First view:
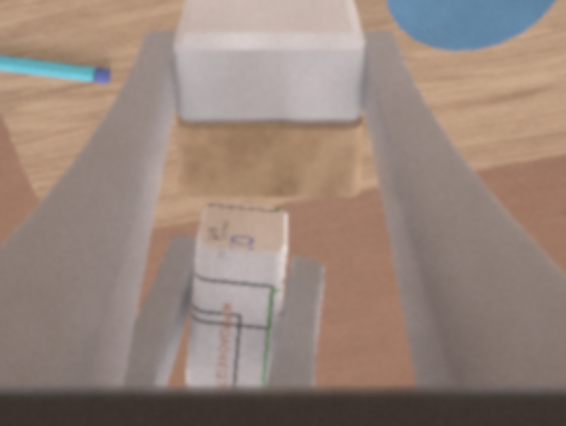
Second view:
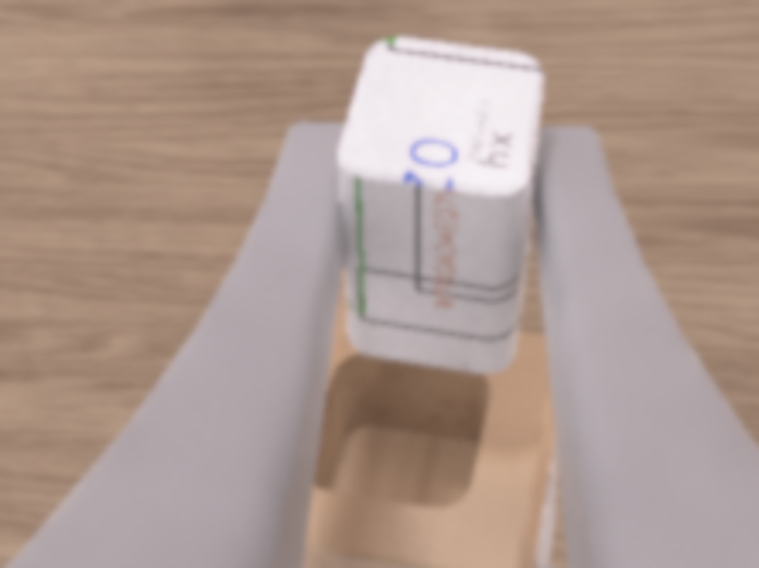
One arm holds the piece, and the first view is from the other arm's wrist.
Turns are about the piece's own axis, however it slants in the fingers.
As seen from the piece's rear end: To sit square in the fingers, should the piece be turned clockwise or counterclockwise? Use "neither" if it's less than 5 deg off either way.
counterclockwise
